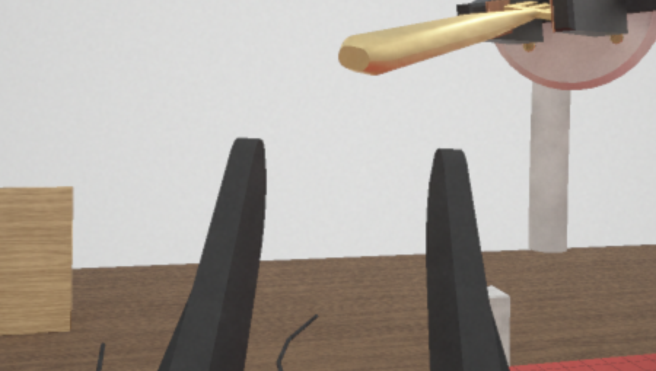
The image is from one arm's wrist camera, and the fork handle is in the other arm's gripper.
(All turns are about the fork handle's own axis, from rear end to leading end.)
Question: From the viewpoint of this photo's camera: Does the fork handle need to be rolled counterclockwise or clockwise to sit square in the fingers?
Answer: Counterclockwise
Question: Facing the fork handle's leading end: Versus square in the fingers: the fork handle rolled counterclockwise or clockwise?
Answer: Clockwise
